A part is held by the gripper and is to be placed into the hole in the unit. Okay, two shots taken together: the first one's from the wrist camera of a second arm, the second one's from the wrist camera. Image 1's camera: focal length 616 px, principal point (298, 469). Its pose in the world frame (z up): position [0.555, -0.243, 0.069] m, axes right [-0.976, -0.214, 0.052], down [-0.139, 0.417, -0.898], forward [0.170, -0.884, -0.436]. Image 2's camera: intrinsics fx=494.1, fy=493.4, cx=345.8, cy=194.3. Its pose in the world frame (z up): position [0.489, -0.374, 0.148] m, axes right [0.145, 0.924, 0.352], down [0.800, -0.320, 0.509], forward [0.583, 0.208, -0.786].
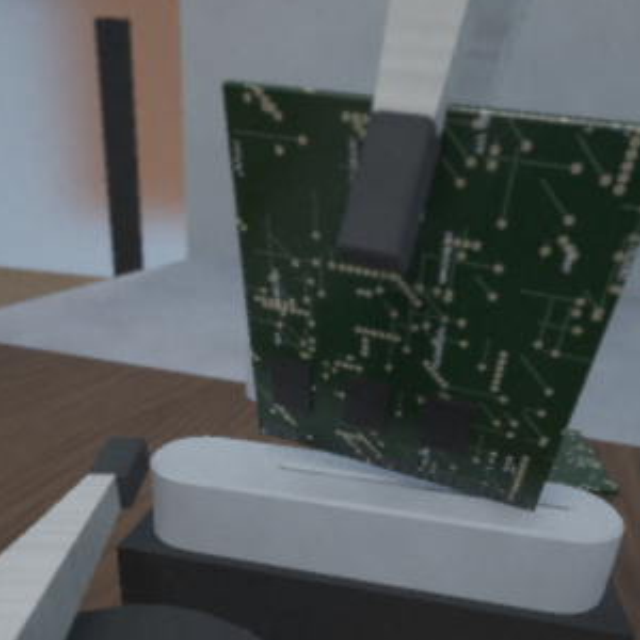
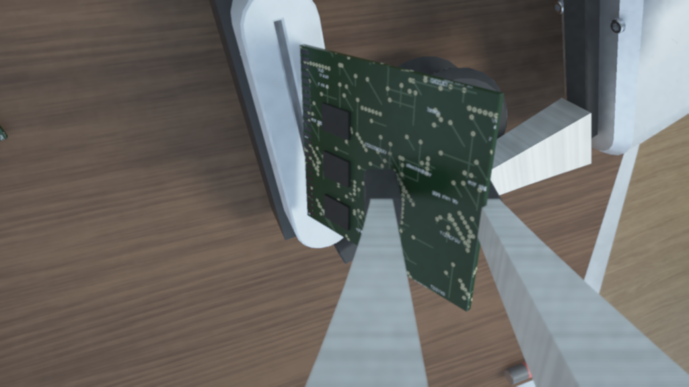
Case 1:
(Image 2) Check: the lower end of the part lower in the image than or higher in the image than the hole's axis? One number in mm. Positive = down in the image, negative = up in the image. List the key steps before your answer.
Leading end at (305, 136), hole at (298, 113)
Gap along the axis ≈ 2.7 mm
Pushed straight in, it lands at (302, 132)
Its miss has a component of 19.7 px down in the image
Scale that way ≈ 3.09 px/mm
Offset = 19.7 / 3.09 = 6.4 mm
Answer: 6.4
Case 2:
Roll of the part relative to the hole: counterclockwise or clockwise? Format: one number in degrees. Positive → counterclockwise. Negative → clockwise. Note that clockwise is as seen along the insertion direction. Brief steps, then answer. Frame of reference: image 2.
Across its leading end, its midline runs from (301, 46) to (308, 212)
Matched to the hole, that would run from (286, 51) to (320, 205)
So it's rolled about 11° clockwise
Answer: -11
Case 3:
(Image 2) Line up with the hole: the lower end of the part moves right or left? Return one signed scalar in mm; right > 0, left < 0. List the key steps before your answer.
Leading end at (305, 136), hole at (298, 113)
Gap along the axis ≈ 2.7 mm
Pushed straight in, it lands at (302, 132)
Its miss has a component of 3.1 px right
Scale that way ≈ 3.28 px/mm
Offset = 3.1 / 3.28 = 0.9 mm
Answer: -0.9
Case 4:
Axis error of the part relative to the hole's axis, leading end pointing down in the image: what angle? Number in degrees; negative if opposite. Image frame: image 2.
3
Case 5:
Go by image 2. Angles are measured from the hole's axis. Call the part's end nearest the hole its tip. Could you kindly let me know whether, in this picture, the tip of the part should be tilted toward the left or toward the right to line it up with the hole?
The tip should be tilted toward the right.
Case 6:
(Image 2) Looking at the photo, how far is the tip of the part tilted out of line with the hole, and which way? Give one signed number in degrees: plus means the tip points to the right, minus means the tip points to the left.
-22°
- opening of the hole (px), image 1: (420, 485)
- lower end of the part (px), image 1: (388, 467)
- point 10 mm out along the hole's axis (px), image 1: (428, 436)
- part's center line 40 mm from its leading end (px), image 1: (409, 275)
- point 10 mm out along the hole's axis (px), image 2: (308, 127)
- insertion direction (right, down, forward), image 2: [-0.35, -0.51, 0.79]
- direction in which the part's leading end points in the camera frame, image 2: [-0.67, -0.35, 0.65]
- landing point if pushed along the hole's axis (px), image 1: (386, 480)
